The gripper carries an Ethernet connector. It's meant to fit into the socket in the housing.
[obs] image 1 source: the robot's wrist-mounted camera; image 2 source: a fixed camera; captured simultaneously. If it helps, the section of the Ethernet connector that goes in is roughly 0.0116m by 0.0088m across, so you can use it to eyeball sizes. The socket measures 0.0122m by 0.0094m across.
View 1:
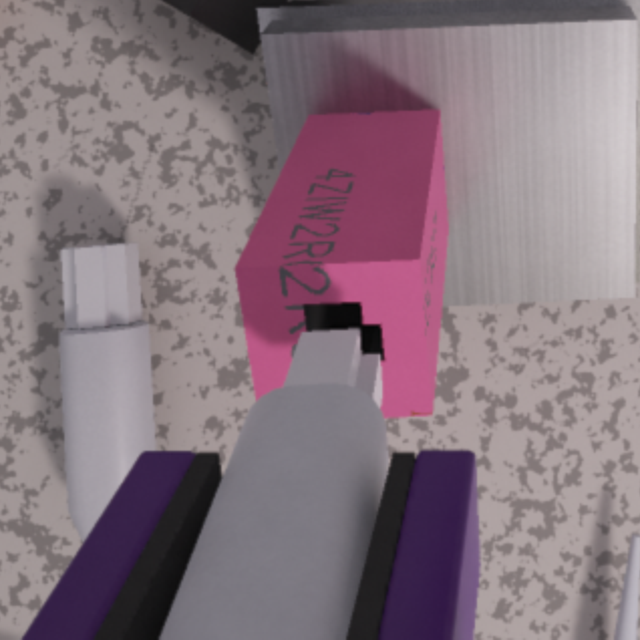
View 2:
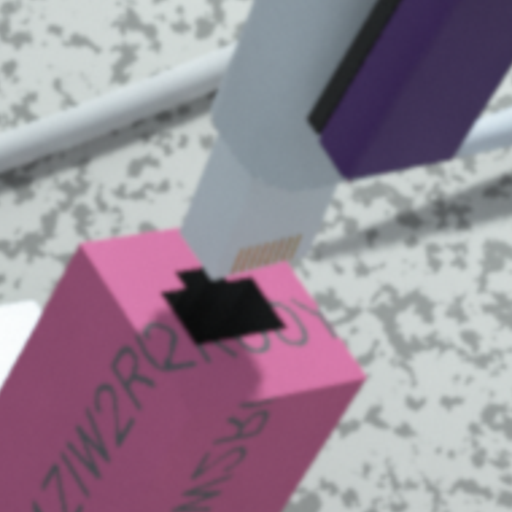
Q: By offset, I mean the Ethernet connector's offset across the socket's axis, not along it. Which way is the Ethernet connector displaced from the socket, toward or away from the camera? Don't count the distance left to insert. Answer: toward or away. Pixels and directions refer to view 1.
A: toward
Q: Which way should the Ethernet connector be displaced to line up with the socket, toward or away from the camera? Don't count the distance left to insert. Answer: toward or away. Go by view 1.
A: away
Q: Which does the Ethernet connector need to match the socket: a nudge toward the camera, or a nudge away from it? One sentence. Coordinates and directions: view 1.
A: It needs a nudge away from the camera.
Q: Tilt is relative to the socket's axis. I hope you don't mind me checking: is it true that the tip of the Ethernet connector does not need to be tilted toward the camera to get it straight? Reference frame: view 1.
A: No
